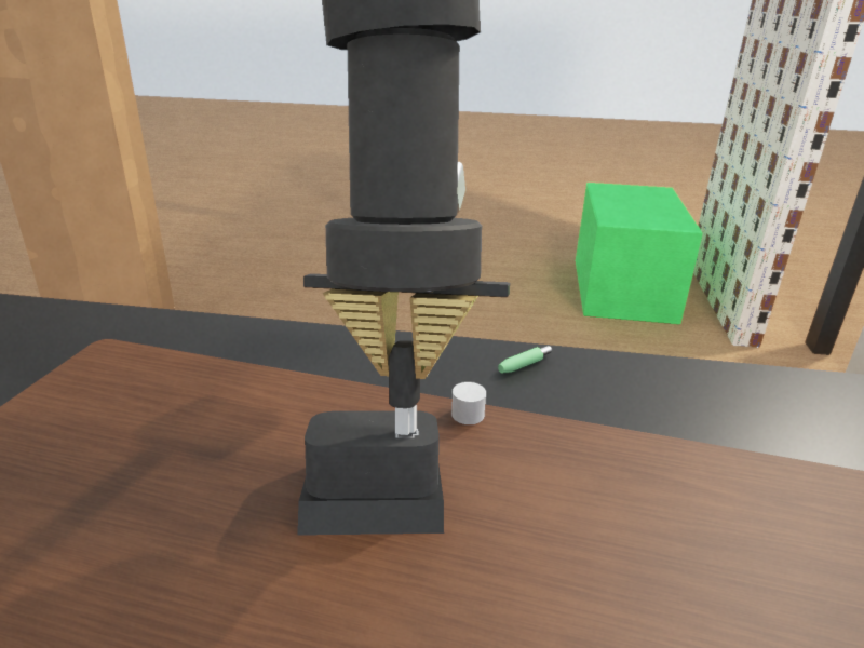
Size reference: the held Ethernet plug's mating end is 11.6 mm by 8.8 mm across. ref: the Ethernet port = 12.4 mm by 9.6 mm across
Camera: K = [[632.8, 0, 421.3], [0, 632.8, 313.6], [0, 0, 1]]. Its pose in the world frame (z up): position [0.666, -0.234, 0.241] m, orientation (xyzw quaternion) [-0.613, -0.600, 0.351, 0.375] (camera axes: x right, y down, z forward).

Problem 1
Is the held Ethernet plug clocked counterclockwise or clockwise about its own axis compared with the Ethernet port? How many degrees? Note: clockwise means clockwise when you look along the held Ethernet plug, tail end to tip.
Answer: Clockwise, 16°
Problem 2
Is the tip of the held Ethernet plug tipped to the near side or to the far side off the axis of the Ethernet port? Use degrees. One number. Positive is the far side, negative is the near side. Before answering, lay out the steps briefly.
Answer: Tip at (404, 430)
30 mm back along its center line: (404, 373)
If it were straight, that would be at (404, 374)
The difference has a component of 0.6 px to the far side
At about 0.67 px/mm, that's 0.6 / 0.67 = 0.9 mm
Its tail end leans asin(0.9 / 30) = 2° that way, so its tip points to the near side
Final answer: -2
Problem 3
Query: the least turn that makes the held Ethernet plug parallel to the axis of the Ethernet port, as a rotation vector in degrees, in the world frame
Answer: [0, 2, 0]
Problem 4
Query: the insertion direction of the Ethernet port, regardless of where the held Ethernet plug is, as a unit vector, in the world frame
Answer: [0.25, 0.00, -0.97]
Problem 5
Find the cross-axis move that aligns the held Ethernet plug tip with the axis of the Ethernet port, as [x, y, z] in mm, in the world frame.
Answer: [-3.1, 0.2, -0.8]
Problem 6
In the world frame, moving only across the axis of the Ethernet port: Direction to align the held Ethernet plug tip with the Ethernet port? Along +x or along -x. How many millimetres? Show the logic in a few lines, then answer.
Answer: Move right ≈ 0.1 mm, along [0.01, 1.00, 0.00]
Move to the far side ≈ 3.2 mm, along [-0.97, 0.01, -0.25]
x: 0.1 × 0.01 + 3.2 × -0.97 = -3.1 mm
Final answer: -x, 3.1 mm
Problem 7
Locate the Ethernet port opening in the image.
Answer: (404, 431)
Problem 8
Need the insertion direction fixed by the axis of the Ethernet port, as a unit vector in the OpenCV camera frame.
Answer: [-0.01, 0.97, 0.24]
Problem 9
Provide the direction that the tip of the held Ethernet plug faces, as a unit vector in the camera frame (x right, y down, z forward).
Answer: [0.00, 0.98, 0.21]
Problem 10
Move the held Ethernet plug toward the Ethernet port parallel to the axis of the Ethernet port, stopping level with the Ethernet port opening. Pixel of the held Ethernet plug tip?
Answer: (404, 434)
